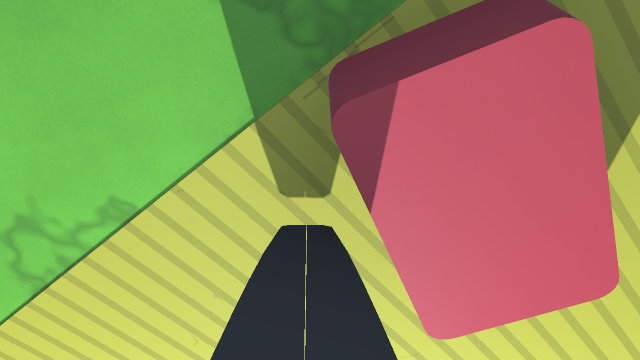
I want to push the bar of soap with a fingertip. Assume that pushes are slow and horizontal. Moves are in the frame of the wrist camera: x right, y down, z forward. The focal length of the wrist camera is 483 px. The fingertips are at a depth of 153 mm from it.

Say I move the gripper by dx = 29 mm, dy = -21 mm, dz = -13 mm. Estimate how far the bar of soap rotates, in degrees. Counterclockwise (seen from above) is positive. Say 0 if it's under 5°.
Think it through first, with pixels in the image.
The push goes from (306, 229) to (406, 163).
In the image, it goes mostly right.
The center of mass is at (477, 185). Projected to the push's height, it's at (470, 171).
The push's line passes above the center of mass.
Pushing right, above the center of mass, turns it clockwise.
Answer: -18

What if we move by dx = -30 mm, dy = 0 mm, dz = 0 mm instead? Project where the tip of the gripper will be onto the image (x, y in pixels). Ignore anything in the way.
(212, 229)
